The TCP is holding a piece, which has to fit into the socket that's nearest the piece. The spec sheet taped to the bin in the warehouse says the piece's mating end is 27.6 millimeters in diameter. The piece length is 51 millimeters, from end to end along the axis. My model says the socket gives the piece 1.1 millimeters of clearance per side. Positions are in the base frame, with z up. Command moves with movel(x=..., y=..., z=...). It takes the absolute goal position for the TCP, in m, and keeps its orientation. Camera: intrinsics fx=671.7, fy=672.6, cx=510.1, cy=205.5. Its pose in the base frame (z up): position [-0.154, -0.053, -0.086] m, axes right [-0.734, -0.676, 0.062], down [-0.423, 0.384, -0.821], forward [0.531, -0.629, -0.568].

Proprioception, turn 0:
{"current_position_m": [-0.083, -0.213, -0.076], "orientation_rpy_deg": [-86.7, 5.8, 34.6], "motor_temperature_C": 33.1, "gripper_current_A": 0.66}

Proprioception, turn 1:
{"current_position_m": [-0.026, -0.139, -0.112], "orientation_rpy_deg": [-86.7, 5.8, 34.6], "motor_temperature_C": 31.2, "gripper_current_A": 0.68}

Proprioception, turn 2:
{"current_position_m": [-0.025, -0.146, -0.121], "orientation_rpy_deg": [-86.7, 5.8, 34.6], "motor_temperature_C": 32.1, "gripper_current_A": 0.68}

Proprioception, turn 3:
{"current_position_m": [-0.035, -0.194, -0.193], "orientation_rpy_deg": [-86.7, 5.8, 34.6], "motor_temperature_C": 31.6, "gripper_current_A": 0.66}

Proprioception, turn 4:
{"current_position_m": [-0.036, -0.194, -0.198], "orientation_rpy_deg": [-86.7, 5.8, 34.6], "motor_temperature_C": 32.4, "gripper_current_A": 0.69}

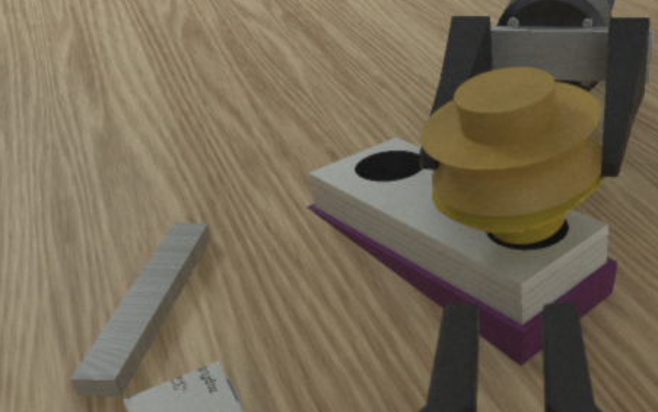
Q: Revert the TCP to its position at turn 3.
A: movel(x=-0.035, y=-0.194, z=-0.193)
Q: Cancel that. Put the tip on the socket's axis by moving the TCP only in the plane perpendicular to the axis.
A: movel(x=-0.035, y=-0.195, z=-0.198)
